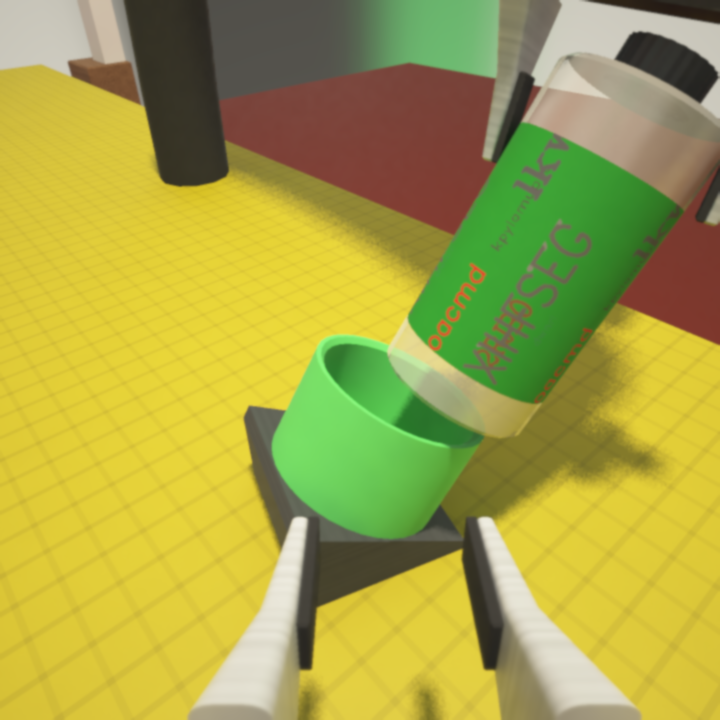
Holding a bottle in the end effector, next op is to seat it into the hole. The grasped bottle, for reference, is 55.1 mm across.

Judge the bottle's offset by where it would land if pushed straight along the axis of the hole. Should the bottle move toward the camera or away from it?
away
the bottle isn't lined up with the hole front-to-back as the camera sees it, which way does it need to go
back, away from the camera
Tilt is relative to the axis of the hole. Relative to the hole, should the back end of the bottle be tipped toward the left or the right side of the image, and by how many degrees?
Toward the left side, 1.8 degrees
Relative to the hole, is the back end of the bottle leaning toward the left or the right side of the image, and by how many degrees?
Toward the right side, 1.8 degrees
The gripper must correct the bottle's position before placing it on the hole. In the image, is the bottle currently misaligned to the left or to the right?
To the right
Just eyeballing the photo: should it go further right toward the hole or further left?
It should go further left.
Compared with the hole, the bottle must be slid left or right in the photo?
Left
